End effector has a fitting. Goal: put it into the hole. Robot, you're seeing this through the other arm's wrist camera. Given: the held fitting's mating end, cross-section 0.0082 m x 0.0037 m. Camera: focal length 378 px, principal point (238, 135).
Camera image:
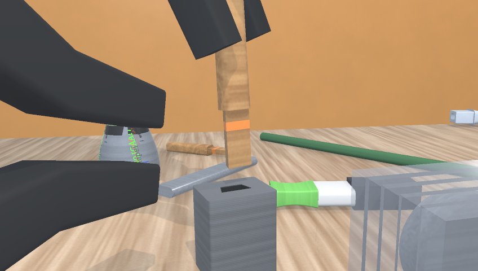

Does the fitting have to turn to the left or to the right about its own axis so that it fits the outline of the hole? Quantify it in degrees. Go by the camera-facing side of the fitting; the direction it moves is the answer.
7 degrees left
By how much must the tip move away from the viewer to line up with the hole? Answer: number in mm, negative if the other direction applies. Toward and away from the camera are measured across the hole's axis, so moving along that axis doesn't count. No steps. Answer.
-4.2
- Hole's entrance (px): (233, 187)
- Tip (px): (237, 165)
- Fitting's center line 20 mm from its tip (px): (233, 101)
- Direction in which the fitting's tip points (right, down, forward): [0.06, 0.99, 0.16]
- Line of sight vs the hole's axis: 72 degrees
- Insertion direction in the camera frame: [0.02, 0.98, 0.18]
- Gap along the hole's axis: 5.7 mm
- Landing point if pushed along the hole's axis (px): (237, 183)
